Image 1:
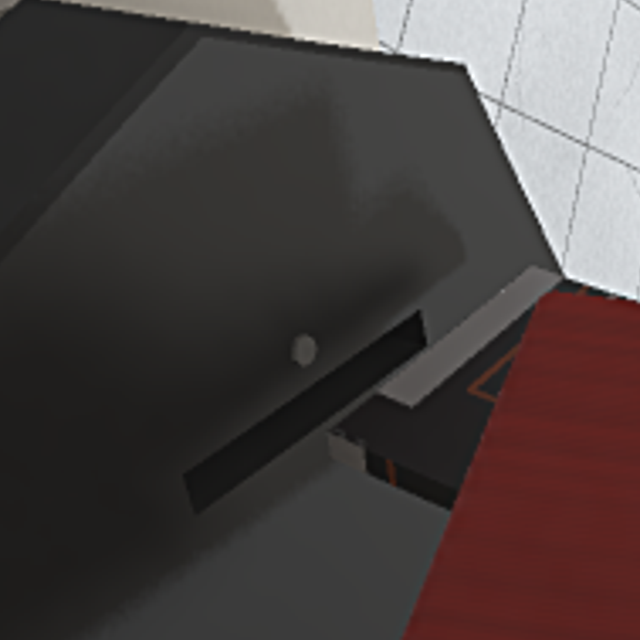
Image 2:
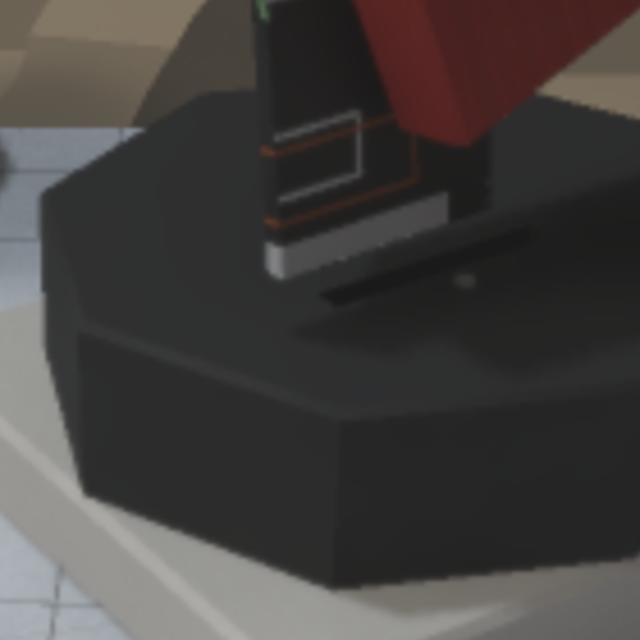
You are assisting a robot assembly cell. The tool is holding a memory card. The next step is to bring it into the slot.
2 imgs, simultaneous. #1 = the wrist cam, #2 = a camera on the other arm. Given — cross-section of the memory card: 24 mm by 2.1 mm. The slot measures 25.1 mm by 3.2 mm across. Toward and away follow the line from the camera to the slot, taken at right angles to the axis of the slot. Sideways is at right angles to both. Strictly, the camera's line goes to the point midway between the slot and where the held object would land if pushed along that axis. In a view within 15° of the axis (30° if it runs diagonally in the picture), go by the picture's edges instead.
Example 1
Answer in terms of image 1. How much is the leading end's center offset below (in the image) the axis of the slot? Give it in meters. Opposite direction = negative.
-0.0057
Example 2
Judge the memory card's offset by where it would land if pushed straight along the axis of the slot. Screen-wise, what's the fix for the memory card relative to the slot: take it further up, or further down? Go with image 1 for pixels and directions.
Take it further down on the screen.
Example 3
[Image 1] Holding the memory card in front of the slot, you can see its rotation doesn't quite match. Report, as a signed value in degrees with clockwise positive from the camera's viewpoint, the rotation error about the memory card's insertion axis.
-2 degrees
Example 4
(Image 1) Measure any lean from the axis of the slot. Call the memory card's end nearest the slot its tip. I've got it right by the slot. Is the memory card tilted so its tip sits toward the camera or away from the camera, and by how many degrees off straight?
Tip toward the camera, 5°
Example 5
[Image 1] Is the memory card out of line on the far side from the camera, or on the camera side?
On the far side from the camera, 5.1 mm.
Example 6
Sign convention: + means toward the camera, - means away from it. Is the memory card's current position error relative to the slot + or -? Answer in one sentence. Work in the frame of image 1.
The error is -.
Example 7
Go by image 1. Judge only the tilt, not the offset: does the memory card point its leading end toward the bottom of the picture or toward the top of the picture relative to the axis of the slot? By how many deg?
7° up
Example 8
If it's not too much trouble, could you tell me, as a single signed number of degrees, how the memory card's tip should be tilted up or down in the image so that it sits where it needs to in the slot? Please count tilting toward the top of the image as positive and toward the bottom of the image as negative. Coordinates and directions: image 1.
-7°
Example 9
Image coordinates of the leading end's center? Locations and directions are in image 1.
[435, 354]
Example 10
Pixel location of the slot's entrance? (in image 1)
[314, 406]
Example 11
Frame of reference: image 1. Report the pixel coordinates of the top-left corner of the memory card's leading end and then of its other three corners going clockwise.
[324, 430], [529, 265], [530, 288], [328, 456]
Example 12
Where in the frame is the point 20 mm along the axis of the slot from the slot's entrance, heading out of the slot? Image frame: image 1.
[561, 476]
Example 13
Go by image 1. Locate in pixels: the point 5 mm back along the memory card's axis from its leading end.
[495, 377]
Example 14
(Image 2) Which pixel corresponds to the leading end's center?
[382, 242]
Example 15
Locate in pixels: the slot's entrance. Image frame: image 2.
[435, 265]
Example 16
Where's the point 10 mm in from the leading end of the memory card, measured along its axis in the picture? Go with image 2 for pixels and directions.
[378, 134]
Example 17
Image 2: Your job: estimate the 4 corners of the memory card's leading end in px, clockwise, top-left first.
[268, 275], [476, 204], [491, 209], [282, 281]
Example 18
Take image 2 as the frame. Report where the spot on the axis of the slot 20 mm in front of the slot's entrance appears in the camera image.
[451, 61]
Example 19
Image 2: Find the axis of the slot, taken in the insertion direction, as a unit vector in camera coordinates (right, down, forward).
[0.03, 0.77, 0.63]
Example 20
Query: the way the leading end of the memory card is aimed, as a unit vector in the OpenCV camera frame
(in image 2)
[0.11, 0.84, 0.53]
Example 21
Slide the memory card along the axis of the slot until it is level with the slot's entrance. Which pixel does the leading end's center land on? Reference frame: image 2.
[379, 292]
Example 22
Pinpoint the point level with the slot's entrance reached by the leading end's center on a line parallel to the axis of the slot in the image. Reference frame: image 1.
[379, 340]
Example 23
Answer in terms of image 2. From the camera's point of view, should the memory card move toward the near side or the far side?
Toward the far side.
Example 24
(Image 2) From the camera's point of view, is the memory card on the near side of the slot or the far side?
The near side.
